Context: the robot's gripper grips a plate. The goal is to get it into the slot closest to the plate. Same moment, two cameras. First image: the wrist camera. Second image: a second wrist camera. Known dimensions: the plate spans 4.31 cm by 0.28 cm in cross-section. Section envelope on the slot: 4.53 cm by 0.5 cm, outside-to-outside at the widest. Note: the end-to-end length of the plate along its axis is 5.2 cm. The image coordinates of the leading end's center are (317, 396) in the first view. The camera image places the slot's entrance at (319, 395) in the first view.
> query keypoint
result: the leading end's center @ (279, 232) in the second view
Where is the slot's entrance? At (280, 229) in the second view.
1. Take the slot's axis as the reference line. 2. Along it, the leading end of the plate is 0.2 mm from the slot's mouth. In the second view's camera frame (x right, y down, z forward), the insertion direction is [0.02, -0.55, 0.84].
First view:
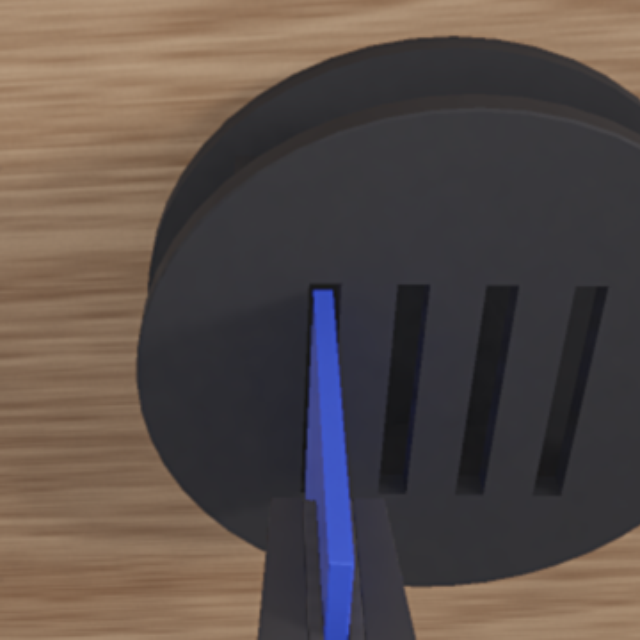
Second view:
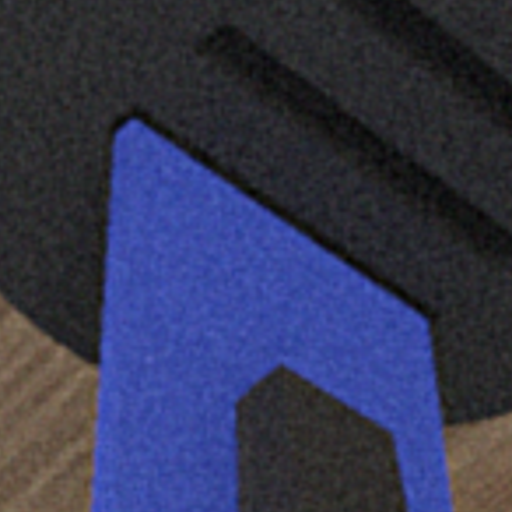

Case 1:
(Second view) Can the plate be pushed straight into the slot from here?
Yes. It's lined up and straight, so push it straight in.
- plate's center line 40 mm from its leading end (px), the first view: (328, 601)
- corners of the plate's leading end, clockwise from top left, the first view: (313, 290), (332, 290), (321, 489), (305, 489)
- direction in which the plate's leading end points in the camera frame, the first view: [0.03, -0.54, 0.84]
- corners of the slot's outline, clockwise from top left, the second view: (102, 131), (134, 102), (441, 315), (409, 339)
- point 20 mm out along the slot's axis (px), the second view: (289, 366)
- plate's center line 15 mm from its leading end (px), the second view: (284, 333)
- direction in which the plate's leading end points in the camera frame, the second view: [0.03, -0.55, 0.84]
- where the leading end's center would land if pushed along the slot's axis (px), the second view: (279, 230)
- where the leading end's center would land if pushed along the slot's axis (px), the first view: (317, 395)
